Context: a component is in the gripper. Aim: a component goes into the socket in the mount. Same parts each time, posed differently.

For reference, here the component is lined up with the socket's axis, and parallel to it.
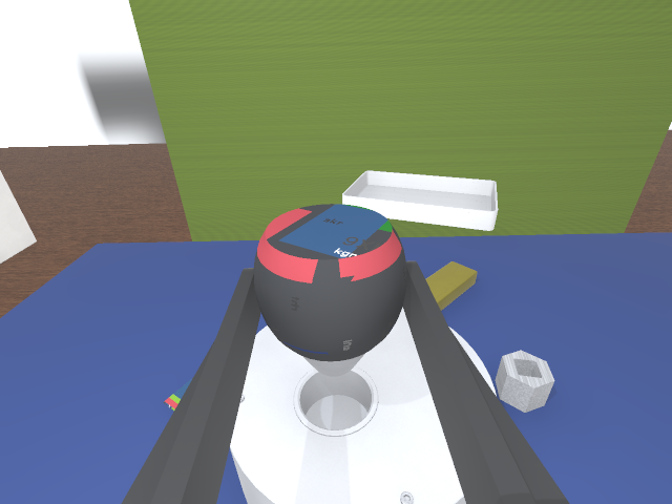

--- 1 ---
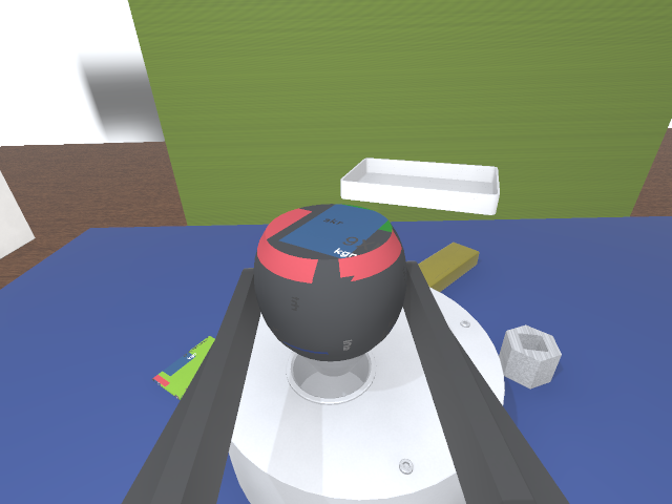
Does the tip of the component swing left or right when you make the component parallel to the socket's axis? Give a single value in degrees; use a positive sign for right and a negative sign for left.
0

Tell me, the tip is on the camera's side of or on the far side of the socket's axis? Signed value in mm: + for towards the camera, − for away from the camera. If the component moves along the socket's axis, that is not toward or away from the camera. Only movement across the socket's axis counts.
0.8

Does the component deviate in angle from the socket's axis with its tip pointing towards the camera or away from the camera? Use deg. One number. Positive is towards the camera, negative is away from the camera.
0

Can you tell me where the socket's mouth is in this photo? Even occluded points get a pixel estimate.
[331, 363]

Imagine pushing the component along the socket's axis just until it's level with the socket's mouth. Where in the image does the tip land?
[334, 364]

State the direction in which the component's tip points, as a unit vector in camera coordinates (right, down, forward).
[0.03, 0.87, 0.49]

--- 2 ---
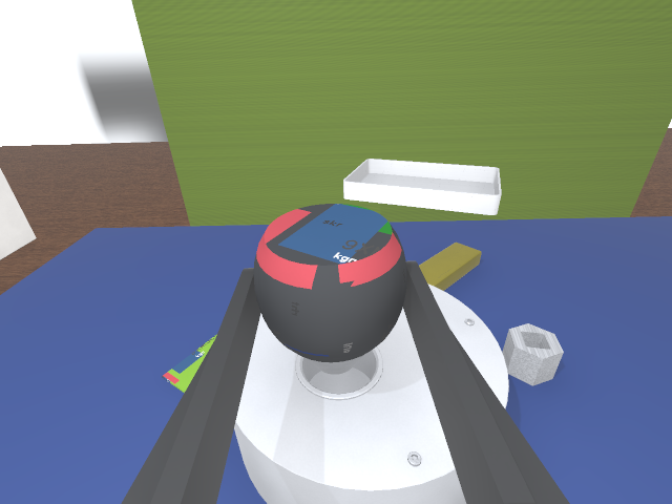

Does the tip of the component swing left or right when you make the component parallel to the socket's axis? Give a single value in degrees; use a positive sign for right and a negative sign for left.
-1

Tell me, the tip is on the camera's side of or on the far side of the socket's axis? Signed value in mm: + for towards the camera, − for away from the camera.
2.6

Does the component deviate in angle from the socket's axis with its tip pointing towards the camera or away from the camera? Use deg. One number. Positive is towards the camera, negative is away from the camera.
-2

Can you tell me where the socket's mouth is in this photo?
[339, 360]

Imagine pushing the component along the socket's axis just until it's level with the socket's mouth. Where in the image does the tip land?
[335, 365]

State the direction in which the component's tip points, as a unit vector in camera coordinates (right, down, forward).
[0.04, 0.85, 0.53]

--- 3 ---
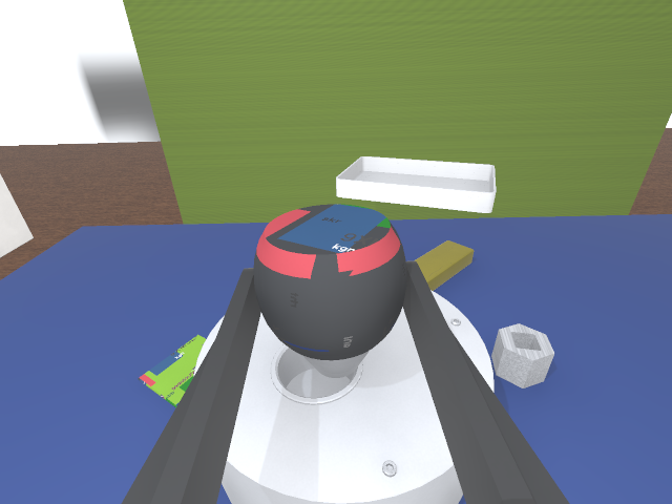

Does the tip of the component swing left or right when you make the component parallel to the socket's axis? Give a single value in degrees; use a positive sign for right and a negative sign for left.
-1

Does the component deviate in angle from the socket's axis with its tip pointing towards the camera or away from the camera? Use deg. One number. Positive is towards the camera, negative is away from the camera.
2

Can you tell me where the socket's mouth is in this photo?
[316, 362]

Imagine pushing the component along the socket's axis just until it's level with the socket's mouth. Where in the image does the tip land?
[336, 361]

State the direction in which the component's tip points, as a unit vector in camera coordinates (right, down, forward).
[0.05, 0.89, 0.46]

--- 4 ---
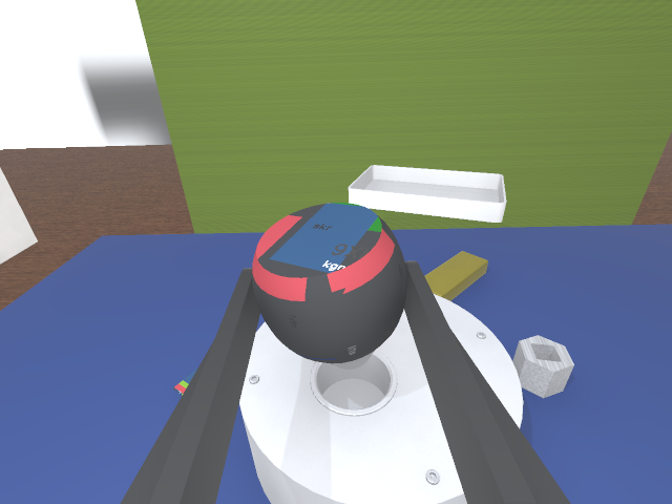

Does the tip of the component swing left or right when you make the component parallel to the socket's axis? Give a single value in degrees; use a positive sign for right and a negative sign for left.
-10

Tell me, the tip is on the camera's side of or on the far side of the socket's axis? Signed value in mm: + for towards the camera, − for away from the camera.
-2.9

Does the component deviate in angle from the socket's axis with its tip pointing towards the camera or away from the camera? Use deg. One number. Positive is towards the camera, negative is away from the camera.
-7

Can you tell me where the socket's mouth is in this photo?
[353, 375]

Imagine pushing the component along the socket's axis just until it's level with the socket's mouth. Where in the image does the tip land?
[351, 370]

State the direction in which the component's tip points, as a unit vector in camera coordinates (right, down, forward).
[0.20, 0.79, 0.58]

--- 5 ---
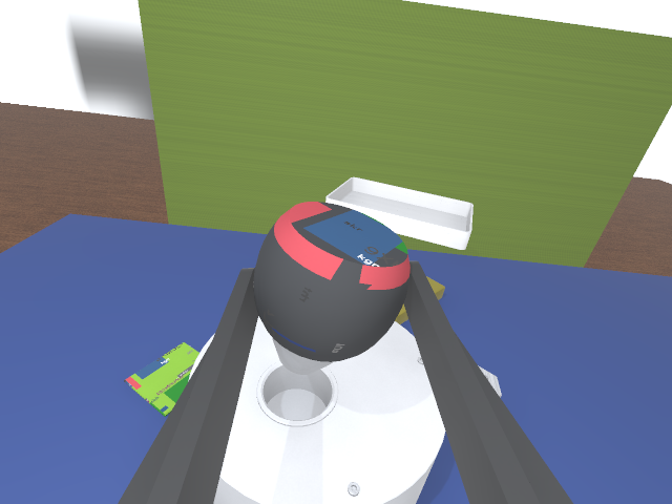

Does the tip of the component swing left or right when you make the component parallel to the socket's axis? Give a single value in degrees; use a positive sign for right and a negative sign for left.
12

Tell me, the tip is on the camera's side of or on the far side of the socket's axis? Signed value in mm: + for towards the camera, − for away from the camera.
7.4

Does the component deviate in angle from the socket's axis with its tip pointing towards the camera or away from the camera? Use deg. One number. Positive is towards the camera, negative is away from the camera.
0

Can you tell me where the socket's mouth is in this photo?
[298, 387]

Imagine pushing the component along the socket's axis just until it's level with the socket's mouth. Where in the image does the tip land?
[296, 400]

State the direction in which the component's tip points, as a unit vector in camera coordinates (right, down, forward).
[-0.32, 0.83, 0.46]

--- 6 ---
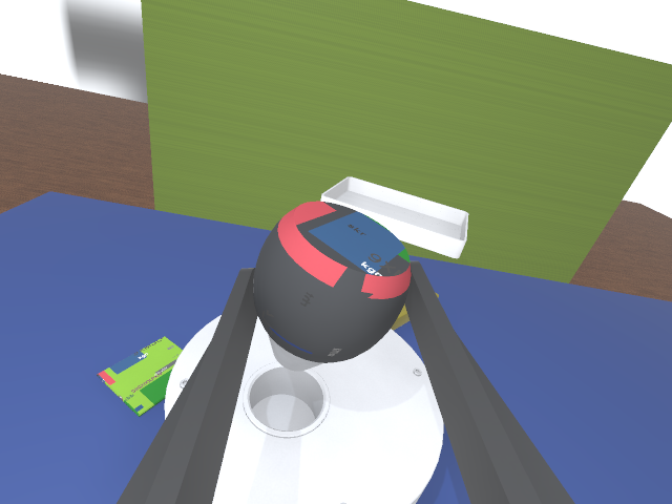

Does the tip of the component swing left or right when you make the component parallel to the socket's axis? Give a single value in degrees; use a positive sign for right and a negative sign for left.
12

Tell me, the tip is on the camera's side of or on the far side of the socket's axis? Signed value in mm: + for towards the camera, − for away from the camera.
-4.2

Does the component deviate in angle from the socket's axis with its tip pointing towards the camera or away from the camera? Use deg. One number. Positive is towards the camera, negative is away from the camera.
-2

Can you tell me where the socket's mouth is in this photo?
[287, 394]

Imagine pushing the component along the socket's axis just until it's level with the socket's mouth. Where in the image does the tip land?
[287, 387]

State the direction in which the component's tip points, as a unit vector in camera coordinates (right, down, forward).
[-0.38, 0.78, 0.49]

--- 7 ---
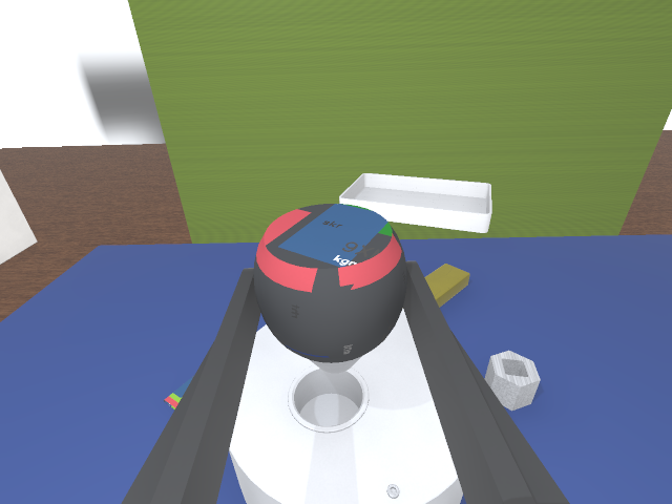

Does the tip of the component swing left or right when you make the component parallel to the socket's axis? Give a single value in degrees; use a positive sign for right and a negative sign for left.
-1

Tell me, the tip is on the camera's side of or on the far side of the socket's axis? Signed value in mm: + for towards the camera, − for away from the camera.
3.0

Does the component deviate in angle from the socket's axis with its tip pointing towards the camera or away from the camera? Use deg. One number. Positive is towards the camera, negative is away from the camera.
-4

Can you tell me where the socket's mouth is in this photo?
[328, 392]

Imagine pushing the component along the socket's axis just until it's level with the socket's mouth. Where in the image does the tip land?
[337, 397]

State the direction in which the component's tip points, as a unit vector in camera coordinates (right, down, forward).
[0.04, 0.83, 0.55]
